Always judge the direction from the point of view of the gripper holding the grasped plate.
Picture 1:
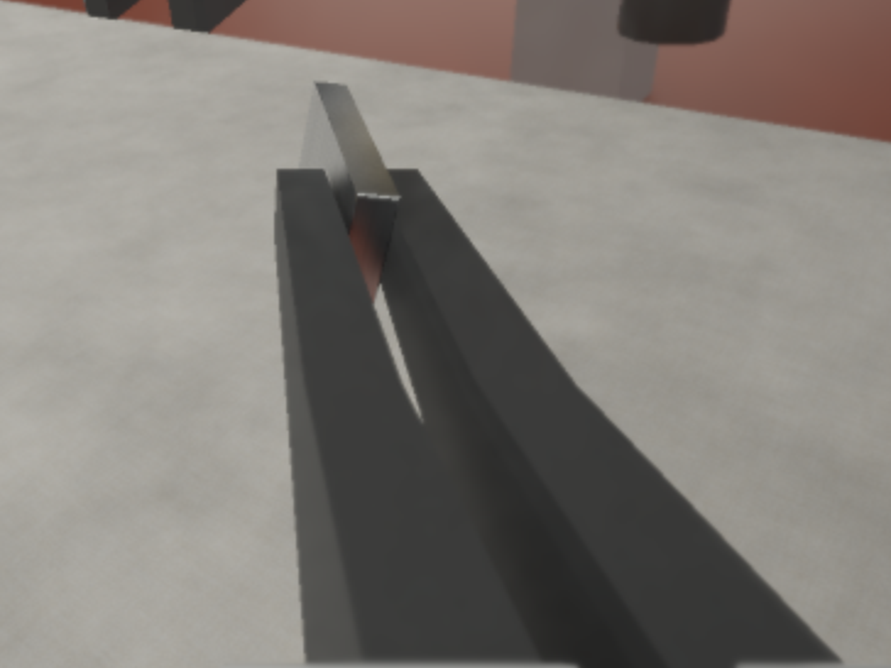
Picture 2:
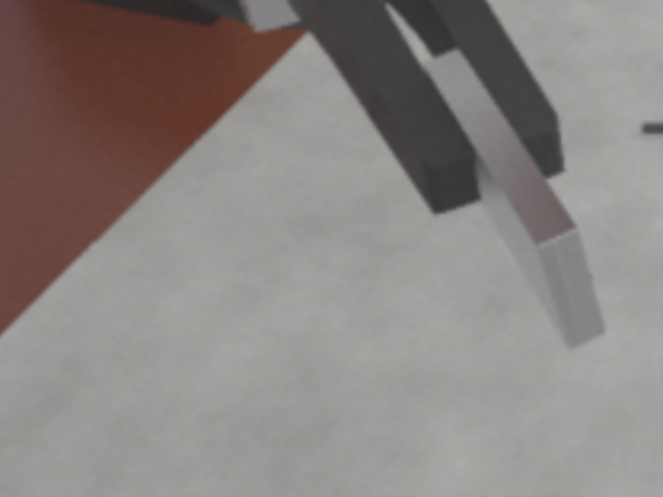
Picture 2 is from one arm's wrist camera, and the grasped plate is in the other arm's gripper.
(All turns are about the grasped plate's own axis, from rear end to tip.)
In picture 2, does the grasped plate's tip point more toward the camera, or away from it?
toward

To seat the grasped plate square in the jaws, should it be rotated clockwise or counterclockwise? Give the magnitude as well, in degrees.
counterclockwise, 6°

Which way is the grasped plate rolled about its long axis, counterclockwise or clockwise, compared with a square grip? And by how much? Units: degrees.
clockwise, 6°
